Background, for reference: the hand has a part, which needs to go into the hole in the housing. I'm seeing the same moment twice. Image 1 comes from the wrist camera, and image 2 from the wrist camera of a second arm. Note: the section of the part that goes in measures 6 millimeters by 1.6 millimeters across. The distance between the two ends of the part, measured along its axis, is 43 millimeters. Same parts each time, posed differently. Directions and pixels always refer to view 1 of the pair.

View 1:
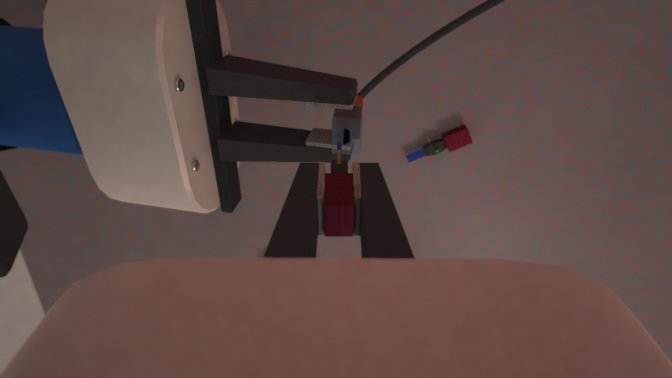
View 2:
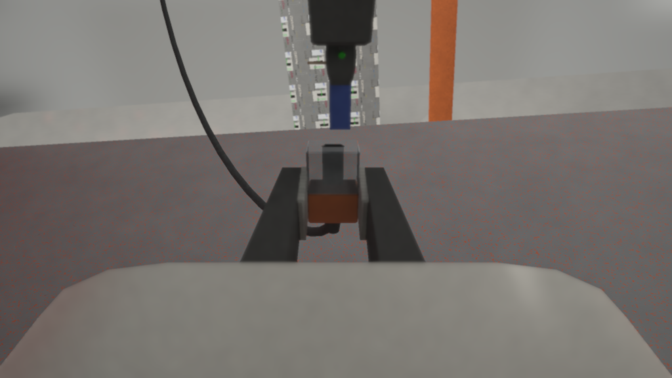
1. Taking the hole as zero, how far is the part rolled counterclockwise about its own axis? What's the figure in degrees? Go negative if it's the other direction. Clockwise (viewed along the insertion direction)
1.7
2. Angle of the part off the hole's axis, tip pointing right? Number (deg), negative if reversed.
-3.2
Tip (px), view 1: (339, 148)
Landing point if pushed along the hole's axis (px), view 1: (340, 141)

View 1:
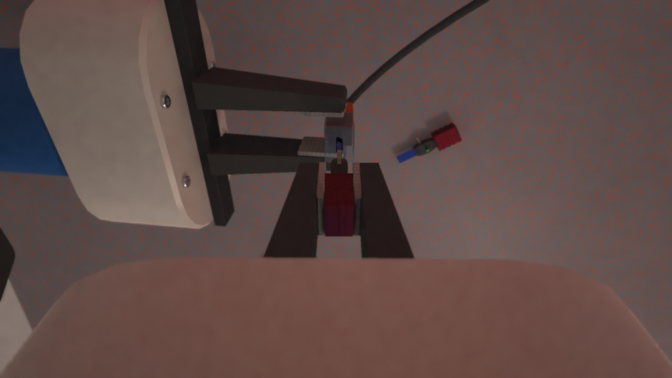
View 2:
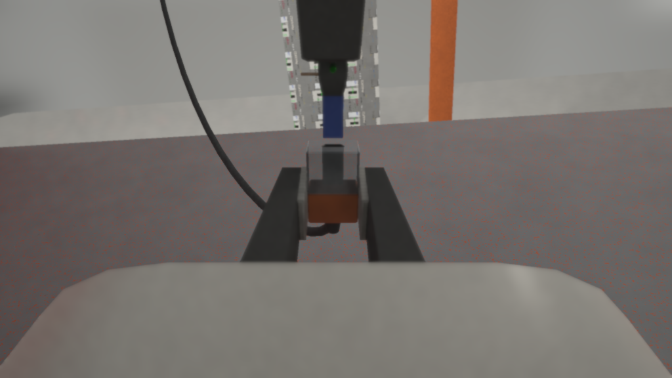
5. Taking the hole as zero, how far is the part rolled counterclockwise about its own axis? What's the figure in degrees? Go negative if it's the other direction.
0.0
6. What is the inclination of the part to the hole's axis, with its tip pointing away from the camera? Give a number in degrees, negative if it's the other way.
0.0
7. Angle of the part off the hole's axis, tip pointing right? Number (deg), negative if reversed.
0.0
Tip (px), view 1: (339, 148)
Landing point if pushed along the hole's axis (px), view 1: (339, 145)
